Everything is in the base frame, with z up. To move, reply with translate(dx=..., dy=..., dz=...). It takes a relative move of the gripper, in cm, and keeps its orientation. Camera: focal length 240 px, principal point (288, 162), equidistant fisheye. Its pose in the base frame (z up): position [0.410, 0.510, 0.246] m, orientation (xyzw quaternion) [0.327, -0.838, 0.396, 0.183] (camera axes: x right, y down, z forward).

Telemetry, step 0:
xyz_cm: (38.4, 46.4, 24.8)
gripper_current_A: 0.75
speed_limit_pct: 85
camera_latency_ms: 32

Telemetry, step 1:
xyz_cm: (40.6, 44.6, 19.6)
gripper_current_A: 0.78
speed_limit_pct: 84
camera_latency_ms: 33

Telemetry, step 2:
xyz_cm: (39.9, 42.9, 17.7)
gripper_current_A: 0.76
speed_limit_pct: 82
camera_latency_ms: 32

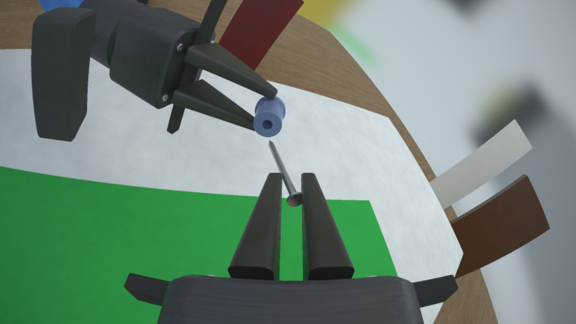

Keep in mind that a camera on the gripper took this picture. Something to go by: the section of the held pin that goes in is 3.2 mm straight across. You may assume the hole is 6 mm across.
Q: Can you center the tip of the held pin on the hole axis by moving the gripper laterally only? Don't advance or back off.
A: translate(dx=0.5, dy=0.1, dz=0.4)
